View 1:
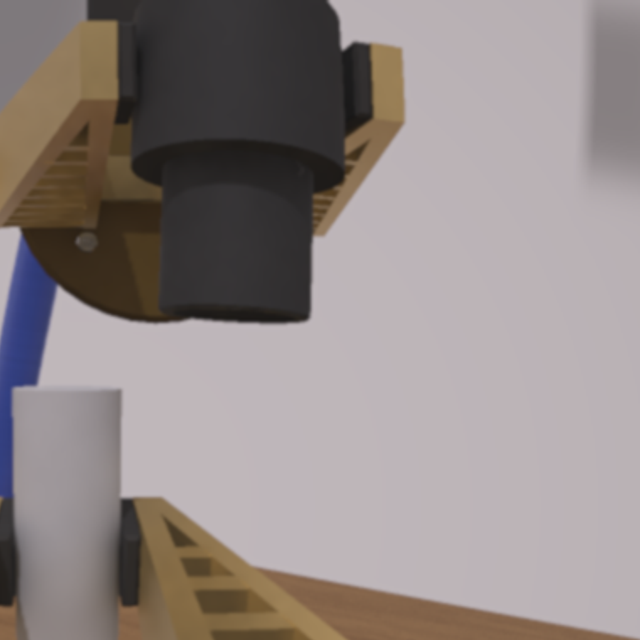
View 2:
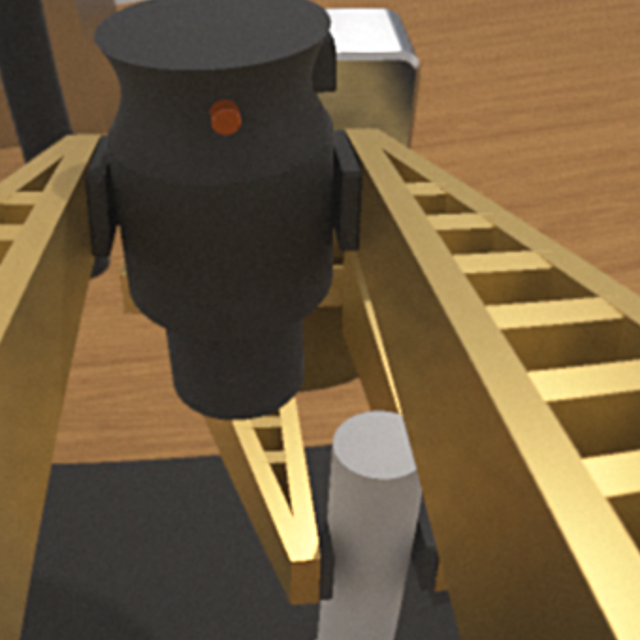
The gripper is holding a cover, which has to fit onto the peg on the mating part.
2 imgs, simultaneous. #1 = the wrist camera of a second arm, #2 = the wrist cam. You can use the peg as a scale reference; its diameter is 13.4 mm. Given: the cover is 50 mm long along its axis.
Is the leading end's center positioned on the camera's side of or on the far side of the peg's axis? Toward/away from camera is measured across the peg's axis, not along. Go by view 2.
far side
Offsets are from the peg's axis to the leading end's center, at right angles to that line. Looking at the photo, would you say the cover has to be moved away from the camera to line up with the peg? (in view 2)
No
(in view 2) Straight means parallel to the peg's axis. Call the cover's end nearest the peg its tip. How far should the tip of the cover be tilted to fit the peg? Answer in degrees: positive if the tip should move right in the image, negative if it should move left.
-2°
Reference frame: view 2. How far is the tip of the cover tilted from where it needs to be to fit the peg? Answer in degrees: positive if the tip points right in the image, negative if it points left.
+2°
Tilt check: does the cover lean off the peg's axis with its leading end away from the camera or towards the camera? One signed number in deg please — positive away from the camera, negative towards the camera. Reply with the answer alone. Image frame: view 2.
3
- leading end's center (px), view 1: [234, 316]
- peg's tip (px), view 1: [67, 388]
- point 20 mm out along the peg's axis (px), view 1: [67, 227]
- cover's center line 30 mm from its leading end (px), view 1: [238, 77]
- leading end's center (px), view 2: [238, 375]
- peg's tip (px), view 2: [381, 443]
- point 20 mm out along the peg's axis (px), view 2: [393, 331]
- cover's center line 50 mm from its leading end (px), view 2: [212, 24]
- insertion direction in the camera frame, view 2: [0.00, 0.91, 0.41]
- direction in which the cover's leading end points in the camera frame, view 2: [0.04, 0.89, 0.45]
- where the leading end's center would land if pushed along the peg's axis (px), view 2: [239, 422]
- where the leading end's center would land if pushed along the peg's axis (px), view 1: [233, 392]
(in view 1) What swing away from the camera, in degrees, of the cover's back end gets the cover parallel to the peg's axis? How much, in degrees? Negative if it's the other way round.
-2
